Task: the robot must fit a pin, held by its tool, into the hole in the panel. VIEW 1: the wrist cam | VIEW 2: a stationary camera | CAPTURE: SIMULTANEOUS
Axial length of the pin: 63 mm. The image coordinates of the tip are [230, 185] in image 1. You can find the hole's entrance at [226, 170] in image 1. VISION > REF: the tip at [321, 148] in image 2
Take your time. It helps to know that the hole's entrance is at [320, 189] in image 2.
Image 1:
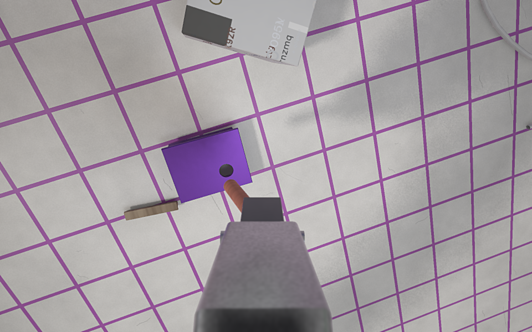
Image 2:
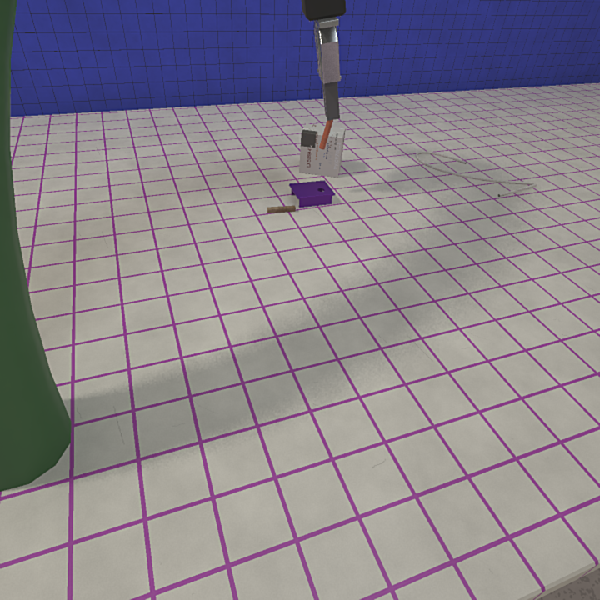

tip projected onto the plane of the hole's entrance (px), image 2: [318, 186]
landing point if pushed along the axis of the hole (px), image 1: [222, 156]
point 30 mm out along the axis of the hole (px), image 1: [230, 185]

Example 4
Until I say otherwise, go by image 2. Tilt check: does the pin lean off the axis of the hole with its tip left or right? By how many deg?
12 degrees left
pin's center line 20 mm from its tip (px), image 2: [325, 134]

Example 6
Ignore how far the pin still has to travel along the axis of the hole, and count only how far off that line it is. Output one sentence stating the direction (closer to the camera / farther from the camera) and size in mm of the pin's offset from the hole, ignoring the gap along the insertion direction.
The pin is 11.6 mm farther from the camera.
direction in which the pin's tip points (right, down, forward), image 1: [-0.39, -0.32, 0.86]
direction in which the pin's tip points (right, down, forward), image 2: [-0.25, 0.74, 0.63]
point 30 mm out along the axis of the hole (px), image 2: [322, 171]
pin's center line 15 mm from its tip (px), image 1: [238, 195]

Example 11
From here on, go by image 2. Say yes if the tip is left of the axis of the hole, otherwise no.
yes

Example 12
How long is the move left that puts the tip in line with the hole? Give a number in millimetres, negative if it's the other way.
-4.0
